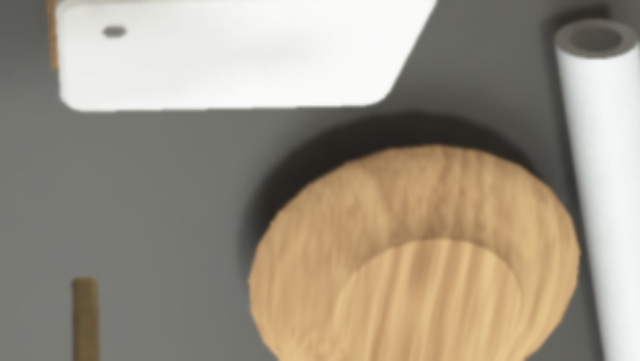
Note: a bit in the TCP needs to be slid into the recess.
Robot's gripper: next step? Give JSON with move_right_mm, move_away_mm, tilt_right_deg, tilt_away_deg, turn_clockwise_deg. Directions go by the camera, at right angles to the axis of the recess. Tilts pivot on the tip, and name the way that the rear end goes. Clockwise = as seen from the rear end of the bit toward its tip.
{"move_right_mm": 6.3, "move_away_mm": -4.4, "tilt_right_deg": 1, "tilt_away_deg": 3, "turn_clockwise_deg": 0}
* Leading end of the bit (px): [84, 279]
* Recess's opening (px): [114, 32]
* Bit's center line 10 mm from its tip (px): [85, 356]
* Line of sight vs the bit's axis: 69°
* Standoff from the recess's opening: 37.9 mm
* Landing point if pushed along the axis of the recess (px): [77, 47]
